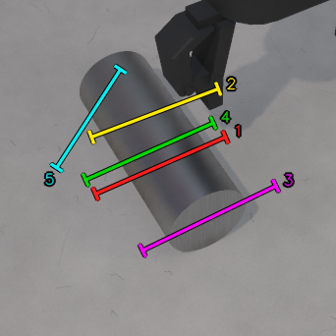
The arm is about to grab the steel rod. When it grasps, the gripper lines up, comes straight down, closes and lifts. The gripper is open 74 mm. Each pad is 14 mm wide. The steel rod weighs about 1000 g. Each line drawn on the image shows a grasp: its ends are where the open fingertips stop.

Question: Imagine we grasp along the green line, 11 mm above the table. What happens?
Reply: It's held firmly, and lifts cleanly.
